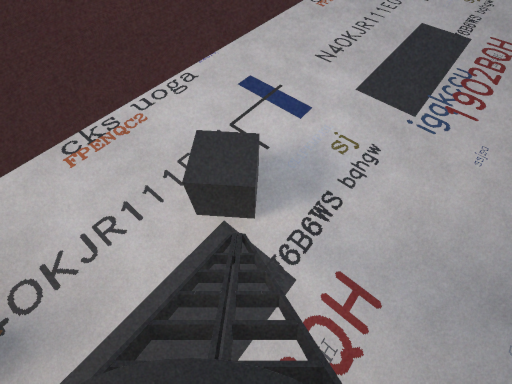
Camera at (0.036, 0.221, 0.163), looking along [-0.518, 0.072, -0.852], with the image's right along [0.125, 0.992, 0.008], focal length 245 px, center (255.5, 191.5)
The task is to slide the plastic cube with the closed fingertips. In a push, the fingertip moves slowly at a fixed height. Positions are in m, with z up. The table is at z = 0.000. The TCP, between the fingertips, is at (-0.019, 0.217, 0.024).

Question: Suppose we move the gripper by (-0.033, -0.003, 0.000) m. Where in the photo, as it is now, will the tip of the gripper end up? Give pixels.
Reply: (229, 191)

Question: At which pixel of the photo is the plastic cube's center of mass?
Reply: (226, 176)

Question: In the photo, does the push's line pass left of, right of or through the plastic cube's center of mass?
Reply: Through it

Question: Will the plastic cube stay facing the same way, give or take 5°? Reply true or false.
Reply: true

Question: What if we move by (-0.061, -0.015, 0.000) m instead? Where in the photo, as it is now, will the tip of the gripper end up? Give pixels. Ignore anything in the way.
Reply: (209, 160)
